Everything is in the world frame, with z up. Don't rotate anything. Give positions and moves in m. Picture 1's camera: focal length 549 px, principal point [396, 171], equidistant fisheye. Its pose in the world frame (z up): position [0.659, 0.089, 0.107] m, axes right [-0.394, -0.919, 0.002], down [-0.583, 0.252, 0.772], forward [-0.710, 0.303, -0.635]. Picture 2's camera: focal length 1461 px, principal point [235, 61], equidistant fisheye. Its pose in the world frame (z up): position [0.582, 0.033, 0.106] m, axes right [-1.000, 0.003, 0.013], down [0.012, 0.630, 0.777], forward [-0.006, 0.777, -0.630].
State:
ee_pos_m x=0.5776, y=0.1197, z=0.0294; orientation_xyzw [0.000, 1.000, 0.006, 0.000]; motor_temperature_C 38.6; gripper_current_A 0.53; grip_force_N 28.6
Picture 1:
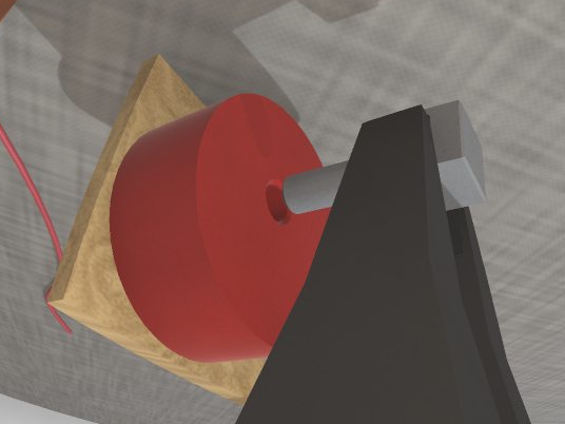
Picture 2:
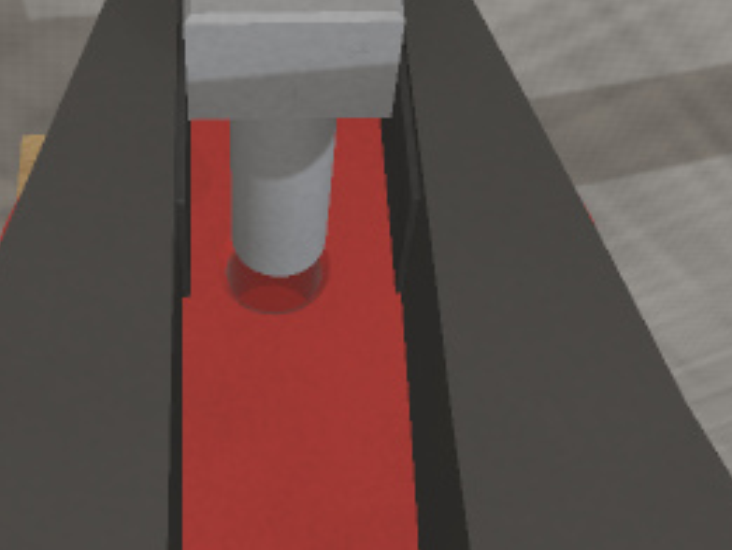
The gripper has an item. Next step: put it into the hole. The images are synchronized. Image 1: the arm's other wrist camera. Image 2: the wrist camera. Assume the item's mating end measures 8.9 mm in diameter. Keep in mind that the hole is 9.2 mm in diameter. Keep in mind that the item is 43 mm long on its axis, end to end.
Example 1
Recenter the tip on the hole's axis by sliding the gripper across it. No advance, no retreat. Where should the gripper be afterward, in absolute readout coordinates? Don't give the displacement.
x=0.5780, y=0.1197, z=0.0307
